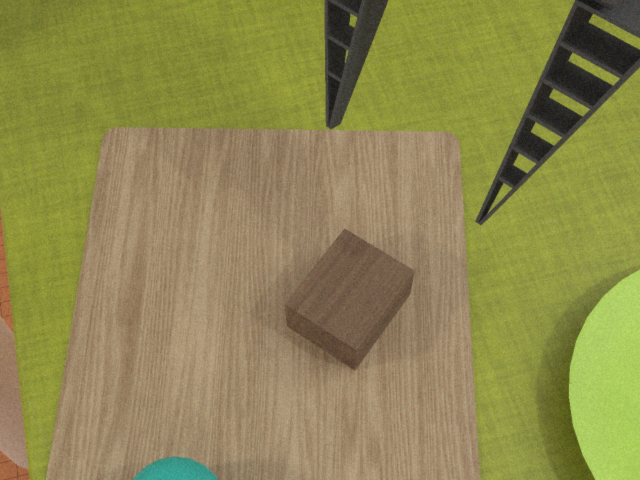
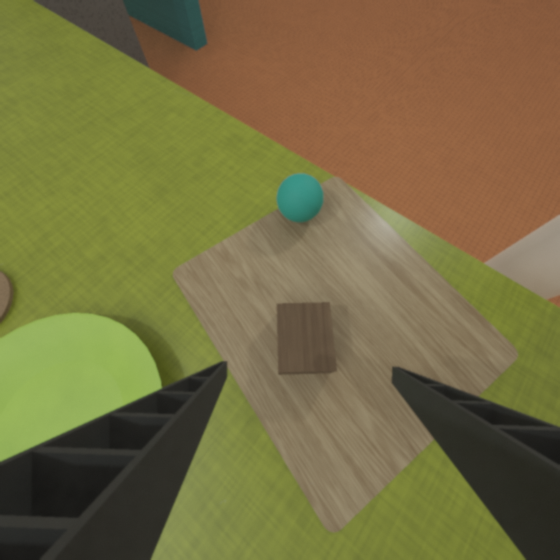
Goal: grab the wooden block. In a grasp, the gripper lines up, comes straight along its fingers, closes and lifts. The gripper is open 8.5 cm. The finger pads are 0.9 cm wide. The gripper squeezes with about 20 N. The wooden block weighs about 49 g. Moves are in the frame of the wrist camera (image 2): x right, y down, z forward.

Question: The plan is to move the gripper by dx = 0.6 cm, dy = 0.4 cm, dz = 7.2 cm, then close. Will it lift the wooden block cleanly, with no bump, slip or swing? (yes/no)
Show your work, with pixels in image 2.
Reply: Open fingertips: (253, 344) and (361, 347)
Their height above the table: 4.0 cm
Way in: clear.
Between the pads: nothing. They close 0.9 cm short of it.
Answer: no
